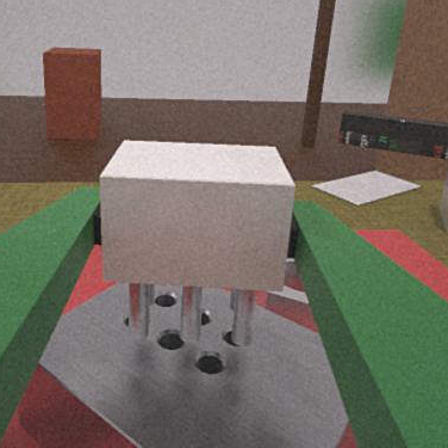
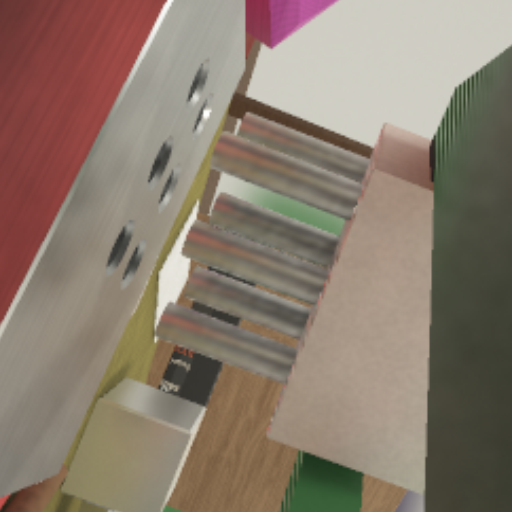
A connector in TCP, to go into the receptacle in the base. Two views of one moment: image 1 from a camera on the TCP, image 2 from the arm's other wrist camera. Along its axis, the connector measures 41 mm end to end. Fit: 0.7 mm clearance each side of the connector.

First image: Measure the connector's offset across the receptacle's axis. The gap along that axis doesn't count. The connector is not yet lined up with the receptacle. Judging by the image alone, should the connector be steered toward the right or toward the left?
Toward the left

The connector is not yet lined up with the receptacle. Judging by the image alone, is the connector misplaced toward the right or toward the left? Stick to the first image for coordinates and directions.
Toward the right

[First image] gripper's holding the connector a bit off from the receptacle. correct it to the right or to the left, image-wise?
to the left

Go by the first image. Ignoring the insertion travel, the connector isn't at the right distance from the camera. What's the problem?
It's too close to the camera.

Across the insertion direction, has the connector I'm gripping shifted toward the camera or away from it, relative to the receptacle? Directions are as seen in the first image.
It has shifted toward the camera.

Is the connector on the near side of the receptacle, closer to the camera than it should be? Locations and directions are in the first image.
Yes

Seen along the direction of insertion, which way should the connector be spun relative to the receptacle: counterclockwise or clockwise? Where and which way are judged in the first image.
It should be spun clockwise.

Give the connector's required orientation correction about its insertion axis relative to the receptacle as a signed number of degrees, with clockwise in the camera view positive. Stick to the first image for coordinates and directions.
35°

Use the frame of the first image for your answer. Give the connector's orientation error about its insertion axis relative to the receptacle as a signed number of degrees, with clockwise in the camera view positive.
-35°
